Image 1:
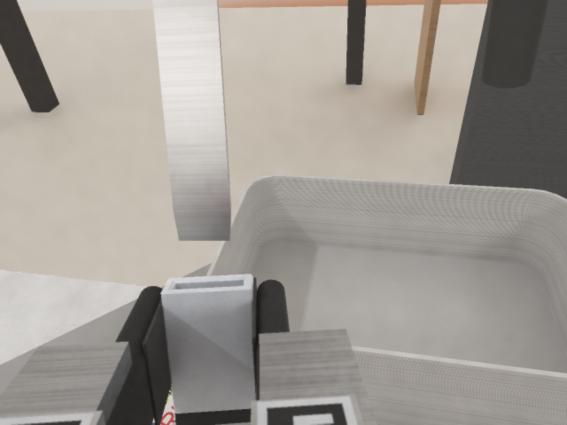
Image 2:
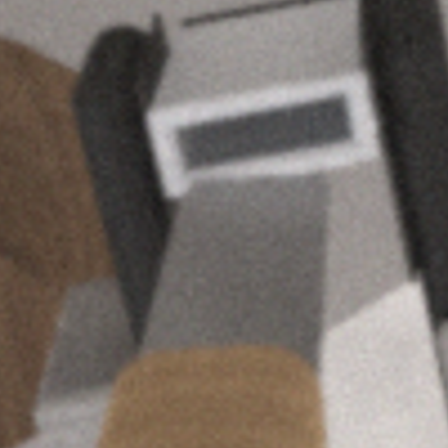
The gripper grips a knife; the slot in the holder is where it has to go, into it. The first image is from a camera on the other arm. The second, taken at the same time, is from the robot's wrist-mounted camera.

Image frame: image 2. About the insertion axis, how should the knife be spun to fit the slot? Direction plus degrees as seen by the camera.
CCW 8°

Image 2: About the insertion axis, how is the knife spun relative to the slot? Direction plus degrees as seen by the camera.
CW 8°

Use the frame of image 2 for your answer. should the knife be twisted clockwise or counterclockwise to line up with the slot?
counterclockwise

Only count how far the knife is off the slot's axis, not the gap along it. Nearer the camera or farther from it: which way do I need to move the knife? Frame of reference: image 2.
Nearer the camera.

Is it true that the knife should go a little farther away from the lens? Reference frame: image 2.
No

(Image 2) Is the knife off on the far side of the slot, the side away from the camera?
Yes
